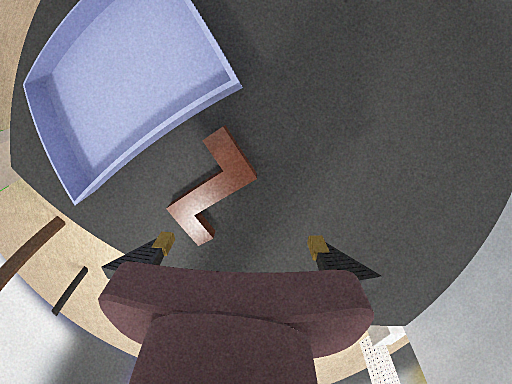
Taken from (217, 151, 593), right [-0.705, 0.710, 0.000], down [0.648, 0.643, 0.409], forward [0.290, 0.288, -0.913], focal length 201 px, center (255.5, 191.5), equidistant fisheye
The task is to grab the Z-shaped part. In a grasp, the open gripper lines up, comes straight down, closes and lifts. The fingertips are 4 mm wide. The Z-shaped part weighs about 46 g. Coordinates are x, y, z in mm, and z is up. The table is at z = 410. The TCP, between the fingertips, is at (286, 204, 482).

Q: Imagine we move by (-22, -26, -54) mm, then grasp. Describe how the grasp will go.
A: The fingers miss it, and close on air.

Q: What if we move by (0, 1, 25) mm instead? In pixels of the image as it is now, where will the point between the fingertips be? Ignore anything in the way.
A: (237, 265)

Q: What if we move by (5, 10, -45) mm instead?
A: (247, 219)

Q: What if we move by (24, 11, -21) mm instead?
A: (231, 247)

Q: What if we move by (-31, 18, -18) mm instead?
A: (286, 214)

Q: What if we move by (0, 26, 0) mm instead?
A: (265, 258)

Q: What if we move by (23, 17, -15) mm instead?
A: (237, 255)

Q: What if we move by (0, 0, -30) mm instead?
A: (242, 217)

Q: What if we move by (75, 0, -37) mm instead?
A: (193, 256)
